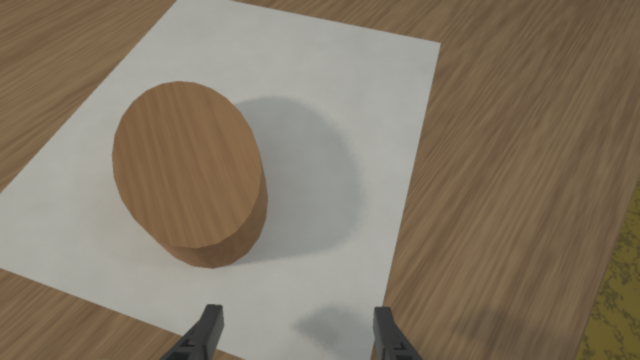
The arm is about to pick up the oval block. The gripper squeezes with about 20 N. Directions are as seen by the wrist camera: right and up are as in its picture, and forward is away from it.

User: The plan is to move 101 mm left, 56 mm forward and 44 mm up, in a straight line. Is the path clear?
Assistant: No.

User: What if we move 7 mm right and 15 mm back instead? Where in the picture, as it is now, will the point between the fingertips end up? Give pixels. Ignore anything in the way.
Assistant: (311, 329)

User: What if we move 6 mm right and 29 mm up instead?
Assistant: (310, 256)

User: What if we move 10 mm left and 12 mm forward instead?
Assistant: (280, 307)

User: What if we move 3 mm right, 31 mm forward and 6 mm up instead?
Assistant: (306, 285)
